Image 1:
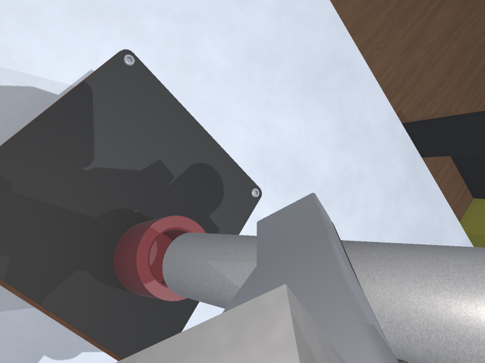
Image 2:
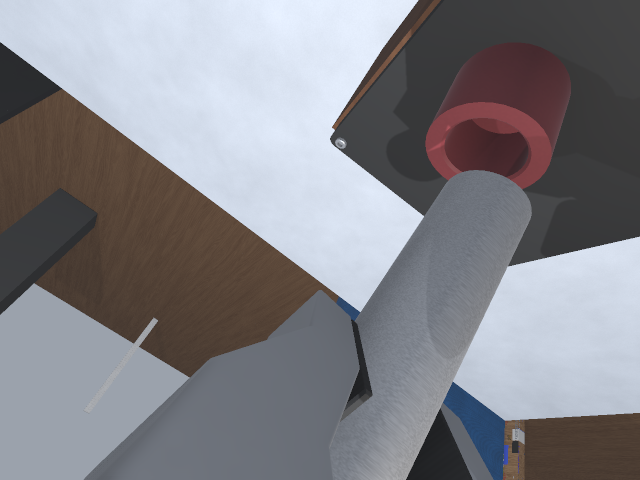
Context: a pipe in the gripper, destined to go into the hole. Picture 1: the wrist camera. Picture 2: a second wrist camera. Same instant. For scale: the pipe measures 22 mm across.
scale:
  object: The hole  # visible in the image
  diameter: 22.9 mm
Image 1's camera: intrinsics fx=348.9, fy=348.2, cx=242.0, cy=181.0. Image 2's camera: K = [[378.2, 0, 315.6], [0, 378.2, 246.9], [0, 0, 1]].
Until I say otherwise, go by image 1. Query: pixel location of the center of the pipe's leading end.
(190, 264)
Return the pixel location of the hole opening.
(177, 257)
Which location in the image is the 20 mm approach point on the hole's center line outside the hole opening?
(202, 256)
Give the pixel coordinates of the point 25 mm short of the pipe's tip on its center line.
(238, 272)
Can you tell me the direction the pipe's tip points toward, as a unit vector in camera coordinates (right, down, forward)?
[-0.69, 0.08, 0.72]
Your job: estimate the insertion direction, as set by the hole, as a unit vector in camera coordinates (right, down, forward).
[-0.61, 0.18, 0.77]
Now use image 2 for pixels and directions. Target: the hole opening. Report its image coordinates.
(483, 153)
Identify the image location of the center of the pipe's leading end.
(484, 205)
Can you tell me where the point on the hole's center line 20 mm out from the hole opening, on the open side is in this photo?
(461, 204)
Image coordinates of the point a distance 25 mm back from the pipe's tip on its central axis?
(443, 277)
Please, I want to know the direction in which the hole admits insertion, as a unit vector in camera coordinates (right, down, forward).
[0.46, -0.79, 0.40]
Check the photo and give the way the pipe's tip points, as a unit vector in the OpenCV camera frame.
[0.57, -0.70, 0.44]
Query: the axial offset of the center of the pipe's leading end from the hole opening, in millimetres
20.3
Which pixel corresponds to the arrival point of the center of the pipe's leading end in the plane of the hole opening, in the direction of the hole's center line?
(505, 150)
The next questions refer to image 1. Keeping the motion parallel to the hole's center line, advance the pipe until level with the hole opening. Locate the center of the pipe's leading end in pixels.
(164, 263)
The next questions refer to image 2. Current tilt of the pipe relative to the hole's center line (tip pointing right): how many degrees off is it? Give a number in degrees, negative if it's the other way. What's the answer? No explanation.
6
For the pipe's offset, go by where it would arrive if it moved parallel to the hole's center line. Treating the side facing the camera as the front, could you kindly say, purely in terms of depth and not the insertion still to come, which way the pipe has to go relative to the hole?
Toward the back
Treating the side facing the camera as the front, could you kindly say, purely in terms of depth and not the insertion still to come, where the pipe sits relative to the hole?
In front of it
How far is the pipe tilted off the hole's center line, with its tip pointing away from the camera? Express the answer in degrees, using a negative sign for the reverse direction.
5
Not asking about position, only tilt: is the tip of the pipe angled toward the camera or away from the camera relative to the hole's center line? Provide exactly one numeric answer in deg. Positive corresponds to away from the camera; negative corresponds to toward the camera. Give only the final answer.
5
